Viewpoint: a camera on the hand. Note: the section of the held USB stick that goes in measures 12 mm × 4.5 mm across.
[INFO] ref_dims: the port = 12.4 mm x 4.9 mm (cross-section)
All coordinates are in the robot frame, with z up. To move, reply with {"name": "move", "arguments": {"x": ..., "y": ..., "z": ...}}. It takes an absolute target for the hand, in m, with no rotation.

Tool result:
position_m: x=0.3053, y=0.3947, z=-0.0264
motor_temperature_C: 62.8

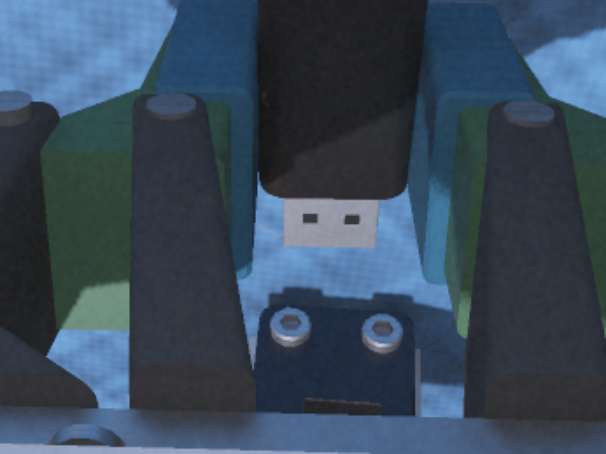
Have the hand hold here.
{"name": "move", "arguments": {"x": 0.3053, "y": 0.3947, "z": -0.0264}}
